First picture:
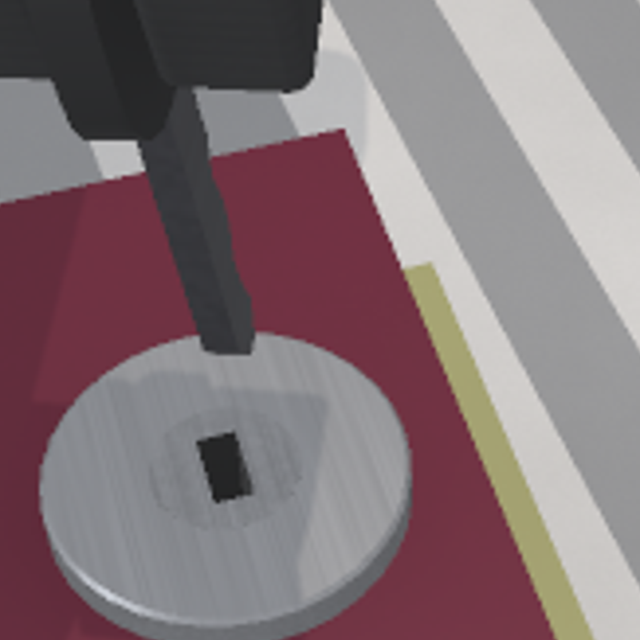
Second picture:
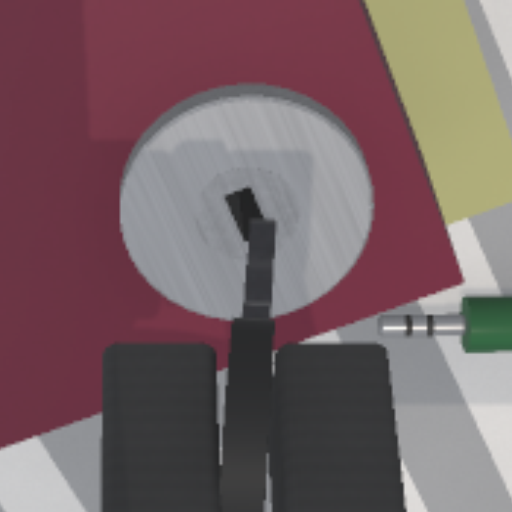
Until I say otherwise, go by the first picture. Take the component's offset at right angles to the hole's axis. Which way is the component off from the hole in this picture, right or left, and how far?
Right, 2.0 mm
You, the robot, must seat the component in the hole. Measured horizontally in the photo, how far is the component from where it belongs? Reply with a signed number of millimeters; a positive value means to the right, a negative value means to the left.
+2.0 mm
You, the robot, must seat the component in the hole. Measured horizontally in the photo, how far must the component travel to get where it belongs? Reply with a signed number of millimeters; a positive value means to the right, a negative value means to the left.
-2.0 mm
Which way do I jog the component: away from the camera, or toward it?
toward
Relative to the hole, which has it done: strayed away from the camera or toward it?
away
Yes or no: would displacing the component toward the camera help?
Yes
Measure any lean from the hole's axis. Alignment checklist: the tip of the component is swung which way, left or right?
right
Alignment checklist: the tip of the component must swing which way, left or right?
left
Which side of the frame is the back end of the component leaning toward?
Left
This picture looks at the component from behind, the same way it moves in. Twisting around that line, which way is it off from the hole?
Clockwise.
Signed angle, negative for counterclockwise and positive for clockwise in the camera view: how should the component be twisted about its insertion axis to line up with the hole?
-23°
